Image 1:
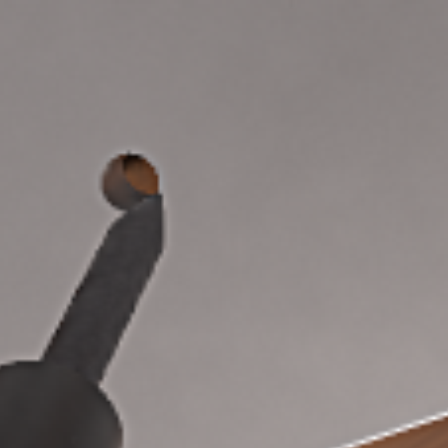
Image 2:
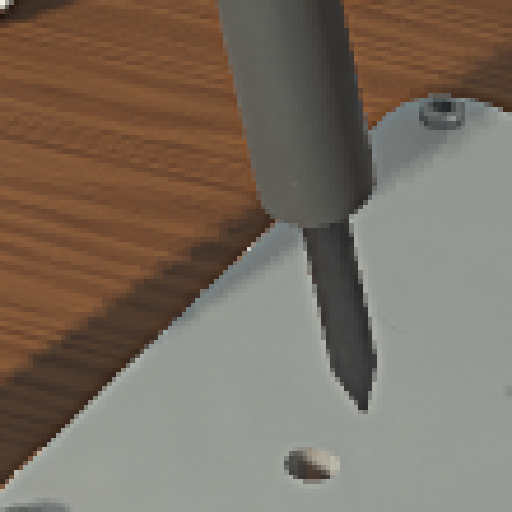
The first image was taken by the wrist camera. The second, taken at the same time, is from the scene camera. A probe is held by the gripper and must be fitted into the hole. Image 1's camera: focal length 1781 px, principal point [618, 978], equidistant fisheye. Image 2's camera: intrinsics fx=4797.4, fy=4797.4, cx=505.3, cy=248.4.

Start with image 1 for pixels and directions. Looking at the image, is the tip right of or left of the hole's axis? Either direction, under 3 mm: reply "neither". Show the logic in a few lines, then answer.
Tip at [158, 195], hole at [129, 183]
Gap along the axis ≈ 9.9 mm
Pushed straight in, it lands at [191, 167]
Its miss has a component of 62.8 px right
Scale that way ≈ 11.38 px/mm
Offset = 62.8 / 11.38 = 5.5 mm
=> Right
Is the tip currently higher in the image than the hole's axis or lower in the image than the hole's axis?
Higher
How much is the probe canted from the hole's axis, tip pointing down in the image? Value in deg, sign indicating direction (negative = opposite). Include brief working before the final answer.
Tip at [158, 195]
30 mm back along its center line: [48, 417]
If it were straight, that would be at [31, 309]
The difference has a component of 114.0 px down in the image
At about 14.42 px/mm, that's 114.0 / 14.42 = 7.9 mm
Its tail end leans asin(7.9 / 30) = 15° that way, so its tip points up in the image
=> -15
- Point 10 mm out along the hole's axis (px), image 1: [93, 212]
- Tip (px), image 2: [363, 410]
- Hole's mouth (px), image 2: [311, 464]
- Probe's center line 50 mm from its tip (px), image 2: [286, 35]
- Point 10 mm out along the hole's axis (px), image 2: [317, 384]
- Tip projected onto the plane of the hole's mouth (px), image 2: [356, 489]
